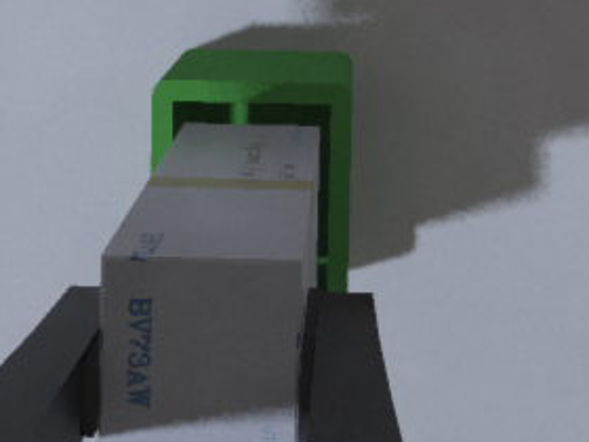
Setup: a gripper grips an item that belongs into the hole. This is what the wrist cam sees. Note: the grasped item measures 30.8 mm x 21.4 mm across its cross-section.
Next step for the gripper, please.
Move the item 1.5 mm toward the viewer. Then push it straight in.
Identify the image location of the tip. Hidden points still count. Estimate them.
(250, 220)
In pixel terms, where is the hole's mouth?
(249, 210)
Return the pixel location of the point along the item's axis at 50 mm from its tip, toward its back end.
(215, 341)
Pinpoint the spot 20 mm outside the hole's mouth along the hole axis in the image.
(238, 249)
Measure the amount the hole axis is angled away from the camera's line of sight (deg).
17 degrees
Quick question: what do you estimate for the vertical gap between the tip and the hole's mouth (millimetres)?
0.2 mm
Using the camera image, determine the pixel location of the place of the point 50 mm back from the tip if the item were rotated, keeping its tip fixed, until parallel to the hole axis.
(215, 341)
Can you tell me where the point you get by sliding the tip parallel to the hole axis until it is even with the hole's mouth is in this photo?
(250, 220)
